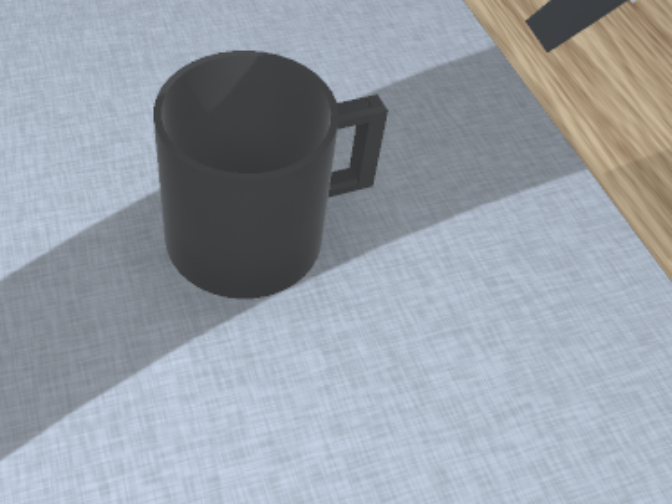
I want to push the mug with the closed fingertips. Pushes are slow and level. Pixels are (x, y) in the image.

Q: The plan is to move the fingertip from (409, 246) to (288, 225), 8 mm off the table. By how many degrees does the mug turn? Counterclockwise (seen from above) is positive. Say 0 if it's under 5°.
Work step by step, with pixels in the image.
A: In the image, it goes mostly left.
The center of mass is at (256, 183). Projected to the push's height, it's at (254, 221).
The push's line passes through the center of mass.
Pushing left, through the center of mass, slides it with almost no turn.
Answer: 0
